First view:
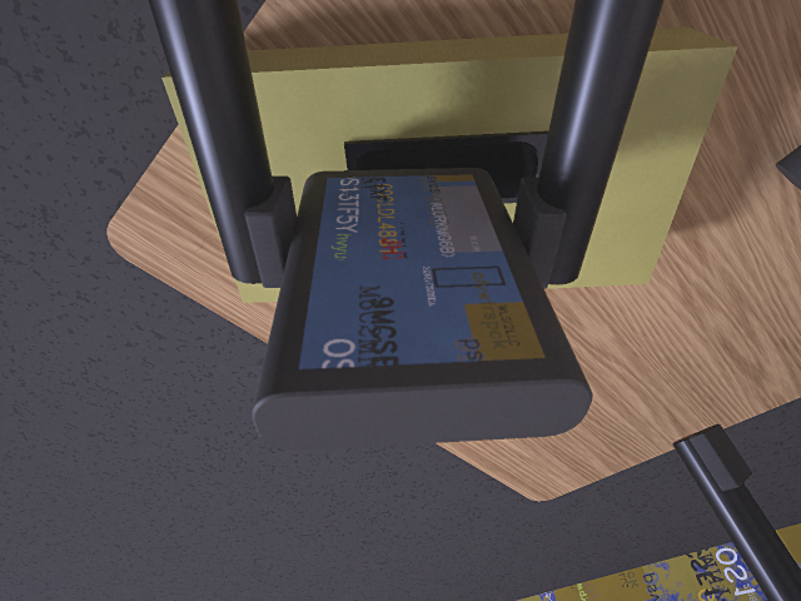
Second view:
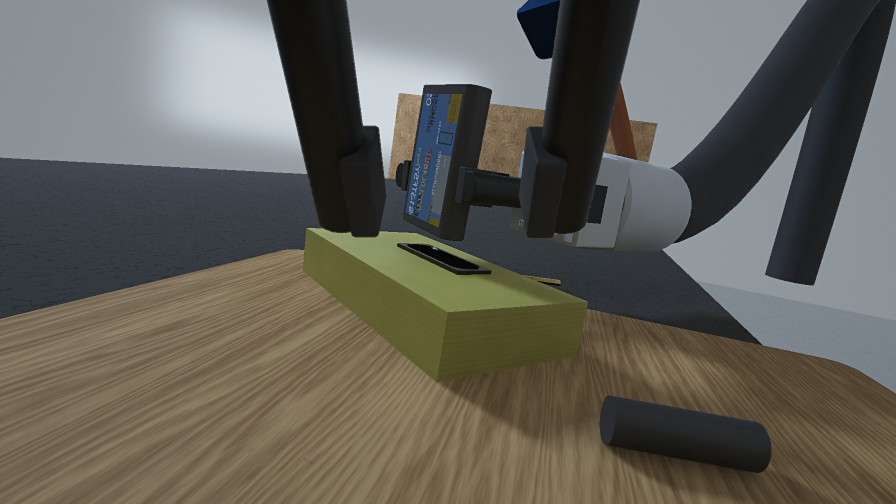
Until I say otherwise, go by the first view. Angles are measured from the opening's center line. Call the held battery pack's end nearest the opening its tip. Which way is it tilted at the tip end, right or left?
left
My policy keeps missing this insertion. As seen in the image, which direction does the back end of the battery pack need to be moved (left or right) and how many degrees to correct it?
Left, 3 degrees
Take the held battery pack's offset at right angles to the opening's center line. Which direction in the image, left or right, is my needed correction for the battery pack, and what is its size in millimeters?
Right, 14.7 mm
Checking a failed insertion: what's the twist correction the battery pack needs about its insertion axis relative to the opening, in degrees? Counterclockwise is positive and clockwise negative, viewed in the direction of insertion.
3°
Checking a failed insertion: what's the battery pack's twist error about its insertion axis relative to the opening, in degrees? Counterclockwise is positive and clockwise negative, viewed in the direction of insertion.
-3°
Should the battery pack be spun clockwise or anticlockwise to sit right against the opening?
anticlockwise
